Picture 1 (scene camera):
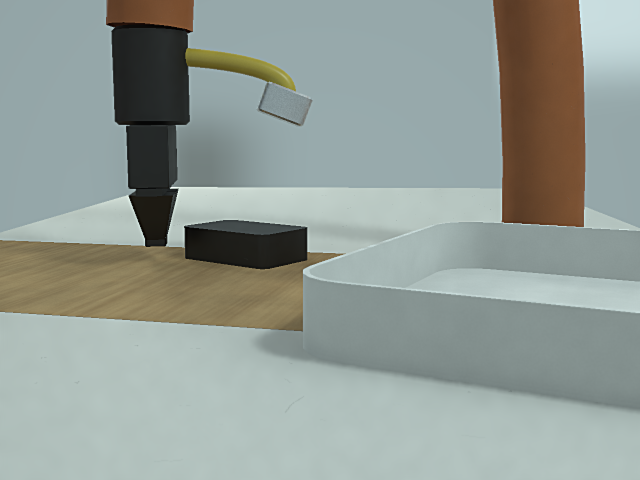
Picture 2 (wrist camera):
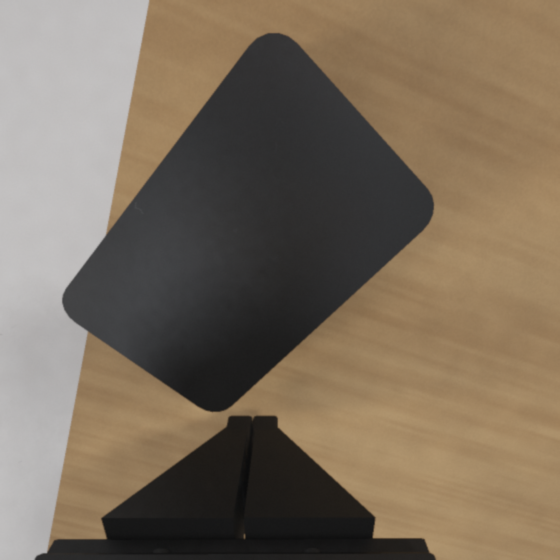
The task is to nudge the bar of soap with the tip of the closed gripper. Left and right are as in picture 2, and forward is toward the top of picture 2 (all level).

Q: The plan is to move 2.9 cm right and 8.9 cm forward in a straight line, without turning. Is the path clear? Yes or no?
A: No
